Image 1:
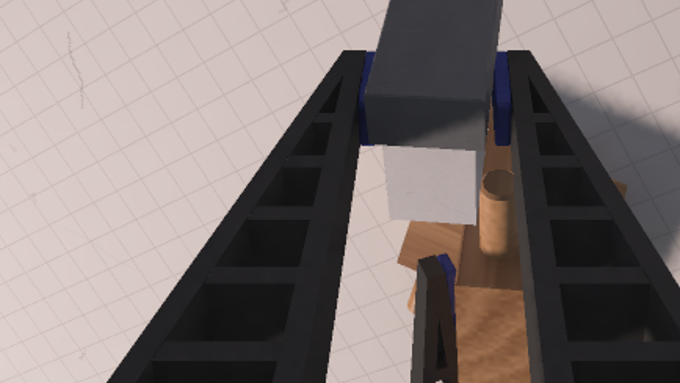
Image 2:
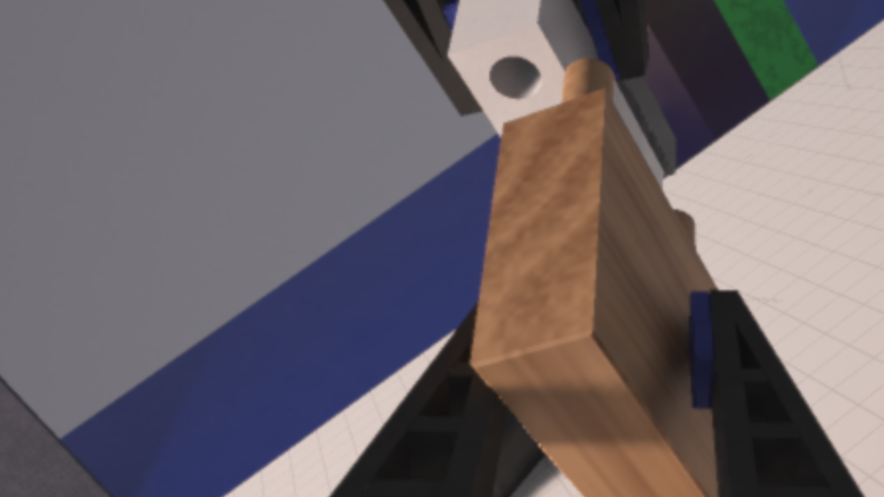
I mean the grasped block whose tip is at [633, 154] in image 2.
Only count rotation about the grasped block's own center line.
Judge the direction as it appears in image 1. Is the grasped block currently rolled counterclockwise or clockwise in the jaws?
Clockwise
